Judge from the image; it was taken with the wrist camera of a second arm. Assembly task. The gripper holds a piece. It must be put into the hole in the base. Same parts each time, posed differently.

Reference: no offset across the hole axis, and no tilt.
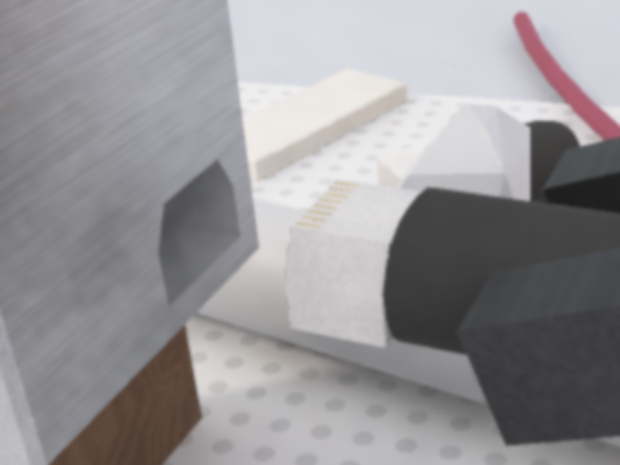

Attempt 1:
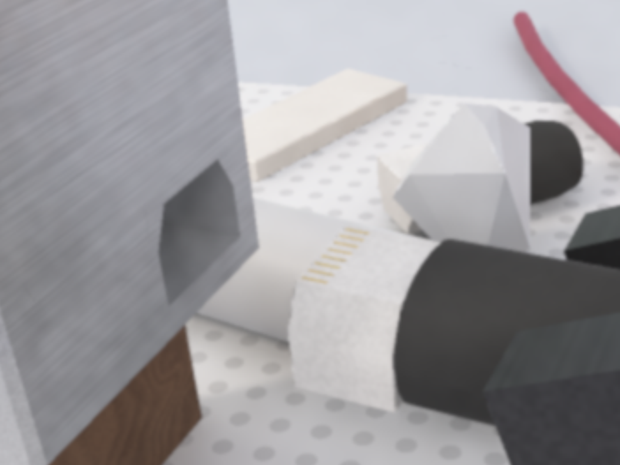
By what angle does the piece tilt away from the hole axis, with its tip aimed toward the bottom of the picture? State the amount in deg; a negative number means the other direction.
-1
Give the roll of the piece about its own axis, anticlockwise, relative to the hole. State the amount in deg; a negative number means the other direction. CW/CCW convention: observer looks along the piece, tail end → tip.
1
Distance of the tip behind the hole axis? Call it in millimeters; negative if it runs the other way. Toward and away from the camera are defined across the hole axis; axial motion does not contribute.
-8.2
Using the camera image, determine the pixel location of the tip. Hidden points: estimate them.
(325, 298)
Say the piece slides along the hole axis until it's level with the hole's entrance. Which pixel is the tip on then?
(161, 267)
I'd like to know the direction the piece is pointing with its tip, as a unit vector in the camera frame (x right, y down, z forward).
[-0.91, -0.21, 0.36]
